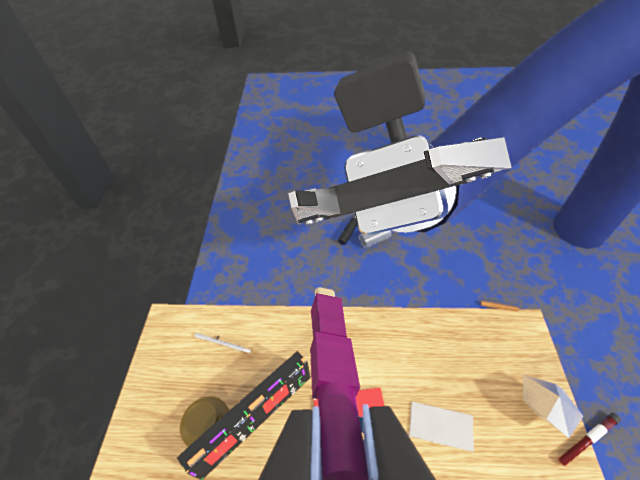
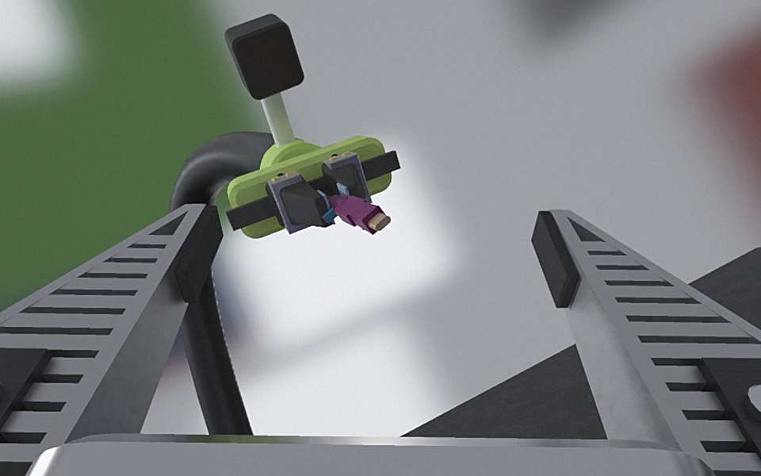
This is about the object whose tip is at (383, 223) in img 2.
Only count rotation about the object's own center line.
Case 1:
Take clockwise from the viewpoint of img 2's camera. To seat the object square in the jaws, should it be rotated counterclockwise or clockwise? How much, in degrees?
clockwise, 19°
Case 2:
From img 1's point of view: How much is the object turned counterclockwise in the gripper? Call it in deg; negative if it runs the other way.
-19
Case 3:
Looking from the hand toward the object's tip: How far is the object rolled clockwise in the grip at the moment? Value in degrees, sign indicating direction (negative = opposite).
19
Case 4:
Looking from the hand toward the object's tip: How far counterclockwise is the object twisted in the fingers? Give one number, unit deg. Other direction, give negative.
-19
